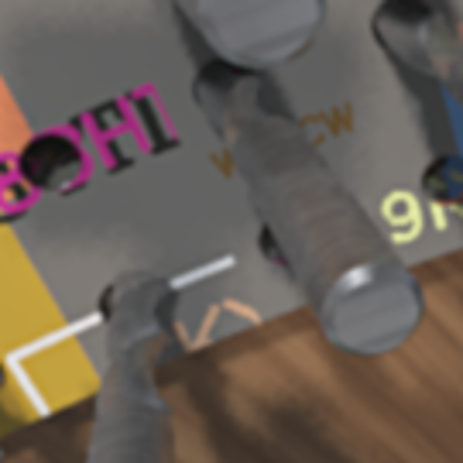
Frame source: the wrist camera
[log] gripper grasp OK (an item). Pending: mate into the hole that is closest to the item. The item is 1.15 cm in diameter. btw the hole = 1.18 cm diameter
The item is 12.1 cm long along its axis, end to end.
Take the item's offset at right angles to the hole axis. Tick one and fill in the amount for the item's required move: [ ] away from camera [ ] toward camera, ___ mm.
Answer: Away from camera, 5.5 mm
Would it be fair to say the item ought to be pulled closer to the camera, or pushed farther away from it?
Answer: pushed
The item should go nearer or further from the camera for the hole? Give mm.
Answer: Further, 5.5 mm.
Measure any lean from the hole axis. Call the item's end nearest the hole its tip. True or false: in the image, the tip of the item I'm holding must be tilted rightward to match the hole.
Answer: False
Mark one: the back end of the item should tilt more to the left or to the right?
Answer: right
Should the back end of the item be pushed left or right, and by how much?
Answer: Right, 5°
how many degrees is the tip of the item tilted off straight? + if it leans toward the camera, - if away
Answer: -9°
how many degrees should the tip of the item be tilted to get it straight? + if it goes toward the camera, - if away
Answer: +9°
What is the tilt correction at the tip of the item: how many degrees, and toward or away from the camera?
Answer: 9° toward the camera
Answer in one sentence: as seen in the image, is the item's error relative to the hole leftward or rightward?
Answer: Its error is rightward.
